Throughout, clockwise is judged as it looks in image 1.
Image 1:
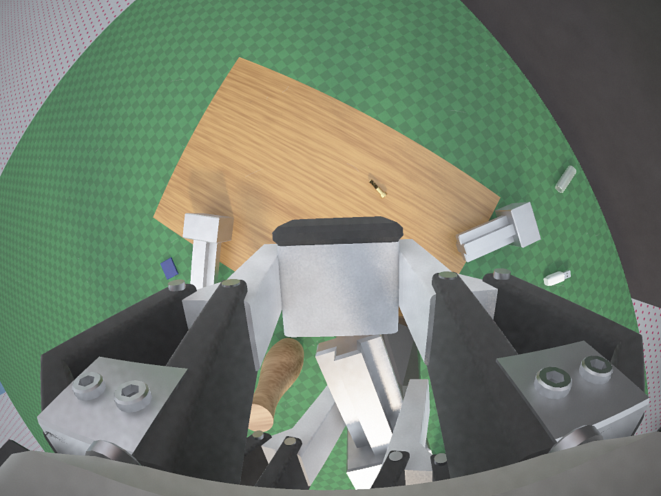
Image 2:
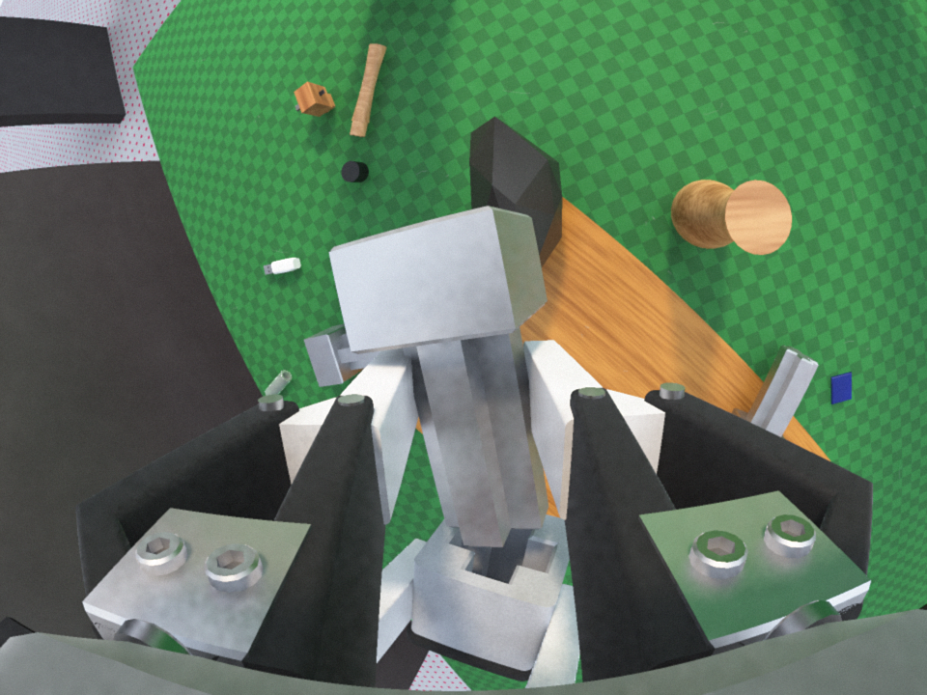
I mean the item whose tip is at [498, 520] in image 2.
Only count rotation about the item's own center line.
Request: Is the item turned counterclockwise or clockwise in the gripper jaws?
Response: Counterclockwise

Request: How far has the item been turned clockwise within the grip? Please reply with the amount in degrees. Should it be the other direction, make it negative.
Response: -19.6
